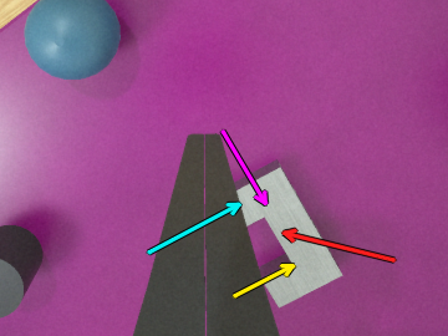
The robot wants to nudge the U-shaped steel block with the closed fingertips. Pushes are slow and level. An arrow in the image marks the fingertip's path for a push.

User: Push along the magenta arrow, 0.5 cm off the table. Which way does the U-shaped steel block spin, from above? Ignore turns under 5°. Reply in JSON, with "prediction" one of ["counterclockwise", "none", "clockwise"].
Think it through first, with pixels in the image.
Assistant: The push goes from (223, 131) to (265, 203).
In the image, it goes mostly down.
The center of mass is at (282, 231).
The push's line passes through the center of mass.
Pushing down, through the center of mass, slides it with almost no turn.
Answer: {"prediction": "none"}
